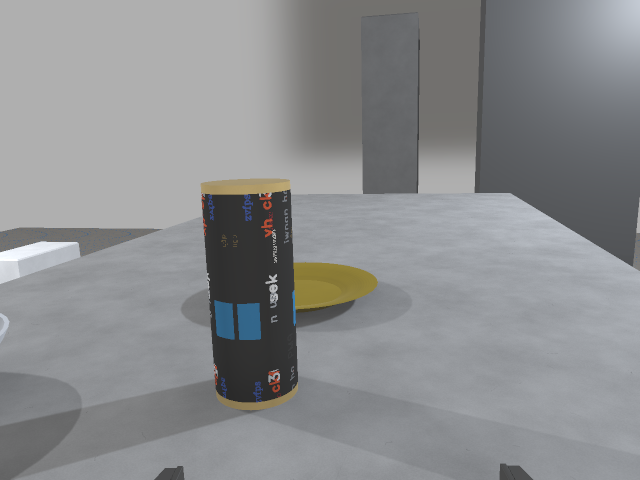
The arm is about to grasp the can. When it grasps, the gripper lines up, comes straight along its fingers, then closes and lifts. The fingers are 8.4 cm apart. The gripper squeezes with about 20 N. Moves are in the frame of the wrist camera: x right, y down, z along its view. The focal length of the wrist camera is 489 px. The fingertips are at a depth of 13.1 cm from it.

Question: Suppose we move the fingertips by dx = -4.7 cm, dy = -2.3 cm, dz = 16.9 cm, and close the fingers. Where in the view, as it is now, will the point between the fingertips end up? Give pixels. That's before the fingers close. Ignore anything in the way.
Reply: (251, 306)

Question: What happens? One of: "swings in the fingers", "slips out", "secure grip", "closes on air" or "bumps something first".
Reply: secure grip

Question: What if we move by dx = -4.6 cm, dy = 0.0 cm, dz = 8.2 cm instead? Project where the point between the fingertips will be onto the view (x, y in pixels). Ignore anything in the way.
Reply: (227, 386)

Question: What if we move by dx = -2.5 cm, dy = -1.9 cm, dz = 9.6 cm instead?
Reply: (278, 336)
